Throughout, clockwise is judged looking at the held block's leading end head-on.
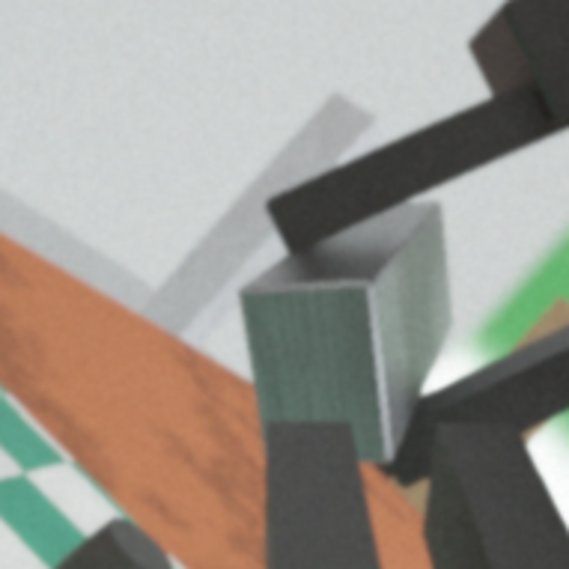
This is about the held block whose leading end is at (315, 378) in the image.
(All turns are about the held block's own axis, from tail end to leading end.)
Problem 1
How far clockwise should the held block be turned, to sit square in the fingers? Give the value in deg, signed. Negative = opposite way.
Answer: -20
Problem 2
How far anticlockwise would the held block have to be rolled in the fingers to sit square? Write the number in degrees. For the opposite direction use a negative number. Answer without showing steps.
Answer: 20
